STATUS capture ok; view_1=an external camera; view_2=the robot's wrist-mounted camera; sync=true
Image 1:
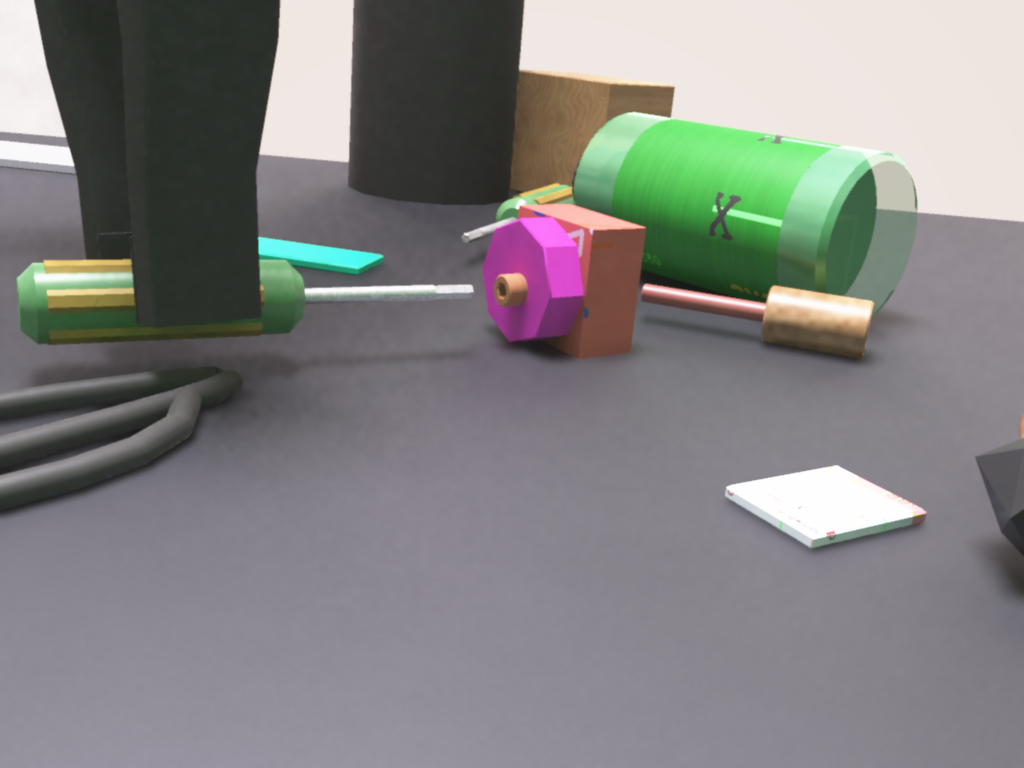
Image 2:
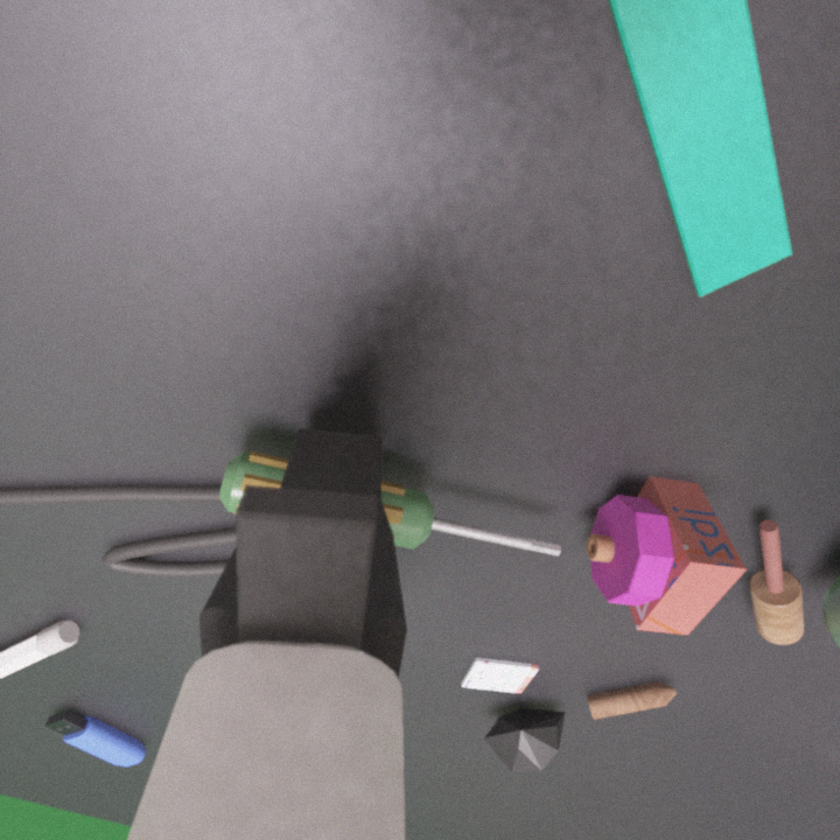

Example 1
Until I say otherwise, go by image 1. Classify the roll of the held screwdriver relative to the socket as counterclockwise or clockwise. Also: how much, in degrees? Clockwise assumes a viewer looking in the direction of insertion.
10 deg counterclockwise
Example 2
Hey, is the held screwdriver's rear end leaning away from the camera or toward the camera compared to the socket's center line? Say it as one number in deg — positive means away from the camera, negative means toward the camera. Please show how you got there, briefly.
Tip at (471, 291)
50 mm back along its center line: (266, 297)
If it were straight, that would be at (274, 305)
The difference has a component of 9.6 px away from the camera
At about 1.61 px/mm, that's 9.6 / 1.61 = 6.0 mm
Its rear end leans asin(6.0 / 50) = 7° that way, so its tip points toward the camera
Answer: +7
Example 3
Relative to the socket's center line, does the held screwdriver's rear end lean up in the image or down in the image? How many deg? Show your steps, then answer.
Tip at (471, 291)
50 mm back along its center line: (266, 297)
If it were straight, that would be at (274, 305)
The difference has a component of 8.3 px up in the image
At about 4.56 px/mm, that's 8.3 / 4.56 = 1.8 mm
Its rear end leans asin(1.8 / 50) = 2° that way, so its tip points down in the image
Answer: 2 deg up
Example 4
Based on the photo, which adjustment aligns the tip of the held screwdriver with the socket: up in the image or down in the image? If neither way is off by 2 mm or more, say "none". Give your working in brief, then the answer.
Tip at (471, 291), socket at (501, 290)
Gap along the axis ≈ 10.2 mm
Pushed straight in, it lands at (506, 289)
Its miss has a component of 1.3 px up in the image
Scale that way ≈ 4.03 px/mm
Offset = 1.3 / 4.03 = 0.3 mm
Answer: none
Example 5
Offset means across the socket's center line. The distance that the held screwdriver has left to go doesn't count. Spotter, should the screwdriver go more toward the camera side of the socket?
No
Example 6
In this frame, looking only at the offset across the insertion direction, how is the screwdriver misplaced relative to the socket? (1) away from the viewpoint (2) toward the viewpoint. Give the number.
2
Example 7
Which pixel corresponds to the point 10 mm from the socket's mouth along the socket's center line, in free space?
(467, 293)
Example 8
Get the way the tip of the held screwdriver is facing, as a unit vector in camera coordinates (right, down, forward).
[0.90, -0.06, 0.44]
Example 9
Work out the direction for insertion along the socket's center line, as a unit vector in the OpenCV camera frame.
[0.84, -0.10, 0.54]
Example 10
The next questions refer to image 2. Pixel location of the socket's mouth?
(592, 546)
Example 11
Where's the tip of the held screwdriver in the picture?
(558, 550)
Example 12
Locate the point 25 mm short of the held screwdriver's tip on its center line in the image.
(483, 534)
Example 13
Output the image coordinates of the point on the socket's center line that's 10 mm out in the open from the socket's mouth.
(561, 543)
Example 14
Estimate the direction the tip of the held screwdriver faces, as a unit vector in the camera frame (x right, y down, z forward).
[0.94, 0.24, 0.22]
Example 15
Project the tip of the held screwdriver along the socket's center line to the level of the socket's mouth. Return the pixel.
(590, 554)
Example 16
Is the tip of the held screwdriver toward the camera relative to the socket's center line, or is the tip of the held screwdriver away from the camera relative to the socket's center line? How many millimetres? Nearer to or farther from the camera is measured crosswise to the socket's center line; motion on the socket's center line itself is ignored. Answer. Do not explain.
1.0 mm away
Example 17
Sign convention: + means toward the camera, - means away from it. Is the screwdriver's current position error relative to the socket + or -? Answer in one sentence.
The error is -.
